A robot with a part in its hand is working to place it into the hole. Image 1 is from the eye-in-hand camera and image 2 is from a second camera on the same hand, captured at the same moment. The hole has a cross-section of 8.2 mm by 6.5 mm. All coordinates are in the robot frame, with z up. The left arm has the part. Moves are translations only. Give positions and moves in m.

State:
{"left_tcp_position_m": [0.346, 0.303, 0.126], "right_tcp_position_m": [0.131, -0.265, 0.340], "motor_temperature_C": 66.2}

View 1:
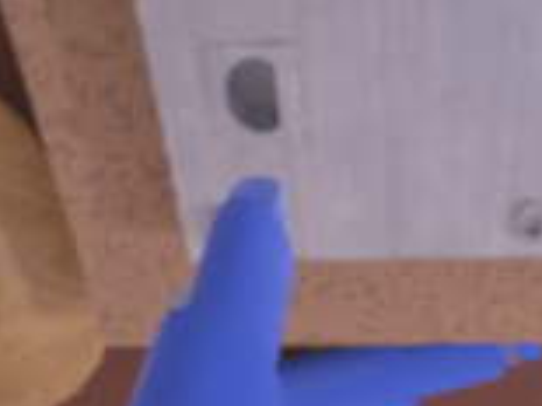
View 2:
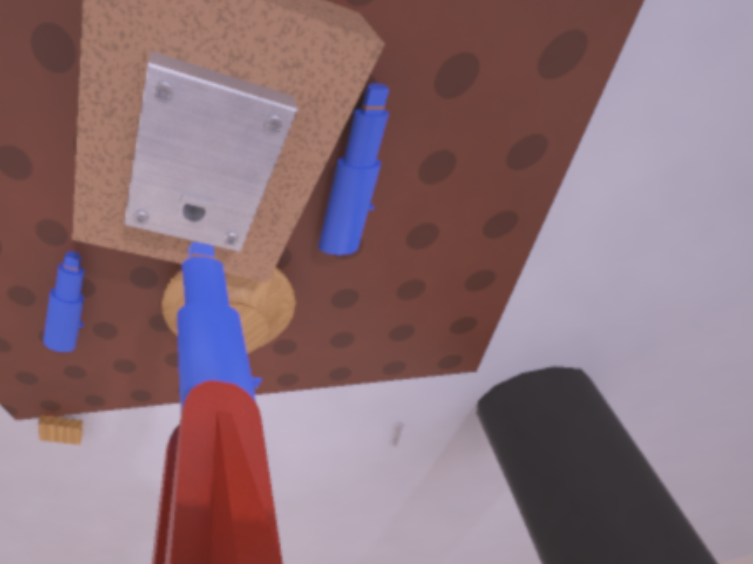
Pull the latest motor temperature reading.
66.2 C
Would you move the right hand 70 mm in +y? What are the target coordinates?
[0.131, -0.195, 0.340]
